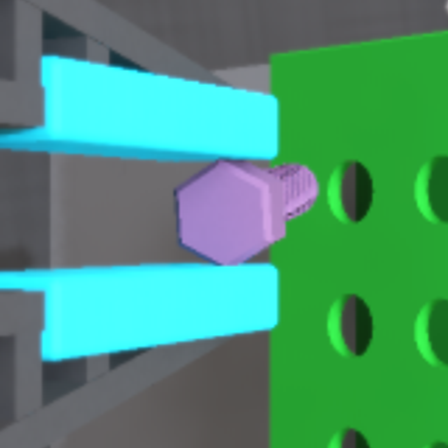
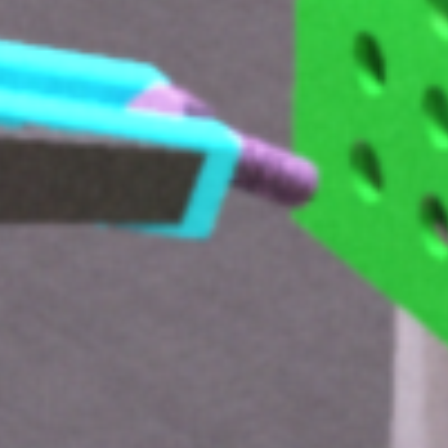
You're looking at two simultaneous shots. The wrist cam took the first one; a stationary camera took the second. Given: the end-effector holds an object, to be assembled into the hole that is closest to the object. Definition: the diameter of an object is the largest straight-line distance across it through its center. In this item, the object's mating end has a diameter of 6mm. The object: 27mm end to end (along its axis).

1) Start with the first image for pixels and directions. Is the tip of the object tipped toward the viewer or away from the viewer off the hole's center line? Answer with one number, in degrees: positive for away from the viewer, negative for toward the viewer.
34

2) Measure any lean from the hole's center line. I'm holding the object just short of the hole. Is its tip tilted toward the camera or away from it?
Away from the camera.

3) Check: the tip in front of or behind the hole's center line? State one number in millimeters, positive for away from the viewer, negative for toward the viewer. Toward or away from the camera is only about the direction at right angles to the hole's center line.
0.1
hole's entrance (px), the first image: (350, 191)
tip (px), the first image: (293, 188)
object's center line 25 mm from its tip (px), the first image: (227, 213)
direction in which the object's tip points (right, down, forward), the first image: [0.22, -0.12, 0.97]
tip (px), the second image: (300, 186)
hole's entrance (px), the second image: (365, 170)
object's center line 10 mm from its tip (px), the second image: (245, 164)
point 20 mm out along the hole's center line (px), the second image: (219, 207)
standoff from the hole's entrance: 8.9 mm
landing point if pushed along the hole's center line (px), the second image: (365, 169)
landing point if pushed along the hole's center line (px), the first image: (349, 190)

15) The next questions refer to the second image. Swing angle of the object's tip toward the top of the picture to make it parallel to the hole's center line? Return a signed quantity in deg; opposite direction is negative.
24

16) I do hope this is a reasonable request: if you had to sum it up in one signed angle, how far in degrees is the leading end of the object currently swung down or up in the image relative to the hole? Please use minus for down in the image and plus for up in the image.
-24°
